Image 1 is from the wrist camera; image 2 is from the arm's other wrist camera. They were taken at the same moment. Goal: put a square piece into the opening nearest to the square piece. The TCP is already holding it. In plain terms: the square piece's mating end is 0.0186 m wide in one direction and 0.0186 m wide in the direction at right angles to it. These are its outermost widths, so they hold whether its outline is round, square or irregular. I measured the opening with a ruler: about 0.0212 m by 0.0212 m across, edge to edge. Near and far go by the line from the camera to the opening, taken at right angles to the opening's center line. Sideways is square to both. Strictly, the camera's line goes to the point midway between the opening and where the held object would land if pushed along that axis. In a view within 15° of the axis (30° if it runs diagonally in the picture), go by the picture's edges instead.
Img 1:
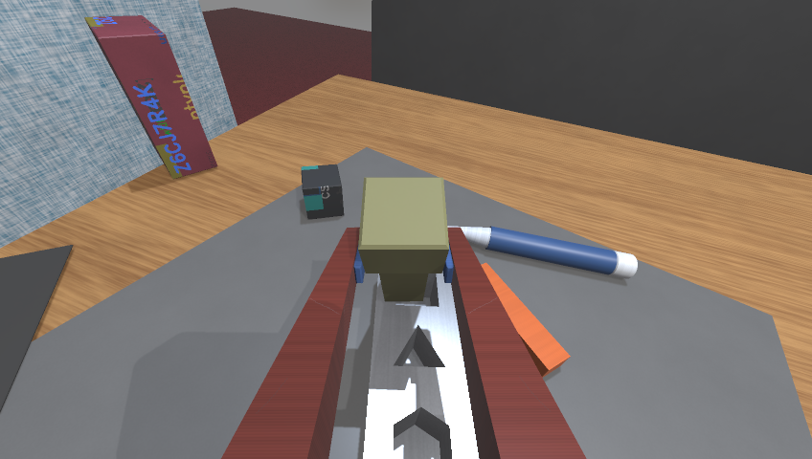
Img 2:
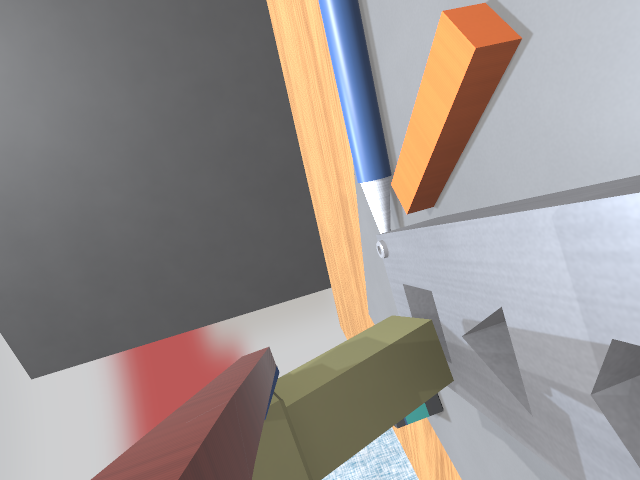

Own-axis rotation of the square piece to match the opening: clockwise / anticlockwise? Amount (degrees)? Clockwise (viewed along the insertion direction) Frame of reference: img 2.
1° clockwise
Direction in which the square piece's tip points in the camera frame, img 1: [-0.01, 0.48, 0.87]
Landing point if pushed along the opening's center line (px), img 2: x=431, y=341
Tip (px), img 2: x=420, y=345
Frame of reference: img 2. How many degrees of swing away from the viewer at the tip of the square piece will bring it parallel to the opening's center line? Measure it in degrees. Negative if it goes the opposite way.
-15
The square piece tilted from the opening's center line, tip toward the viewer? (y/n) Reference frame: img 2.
No
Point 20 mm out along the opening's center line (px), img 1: x=421, y=262
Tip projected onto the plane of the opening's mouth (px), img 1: x=403, y=287
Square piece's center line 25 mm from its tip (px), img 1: x=403, y=264
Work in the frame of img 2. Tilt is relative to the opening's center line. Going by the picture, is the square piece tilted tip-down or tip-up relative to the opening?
tip-up
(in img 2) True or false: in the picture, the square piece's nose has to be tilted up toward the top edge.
False
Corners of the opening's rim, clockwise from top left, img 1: x=396, y=270, x=435, y=272, x=439, y=306, x=395, y=304
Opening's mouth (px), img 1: x=416, y=287
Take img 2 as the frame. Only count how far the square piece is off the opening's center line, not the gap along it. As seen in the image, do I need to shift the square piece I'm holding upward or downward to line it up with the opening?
upward
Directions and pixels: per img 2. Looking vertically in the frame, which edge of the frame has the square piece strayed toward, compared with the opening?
The bottom edge
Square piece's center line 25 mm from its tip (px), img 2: x=356, y=386
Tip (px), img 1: x=403, y=283
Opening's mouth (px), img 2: x=424, y=319
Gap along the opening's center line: 3.7 mm
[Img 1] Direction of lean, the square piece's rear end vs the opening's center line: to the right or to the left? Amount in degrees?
2° left
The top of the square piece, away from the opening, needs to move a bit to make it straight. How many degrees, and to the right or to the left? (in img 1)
2° to the right
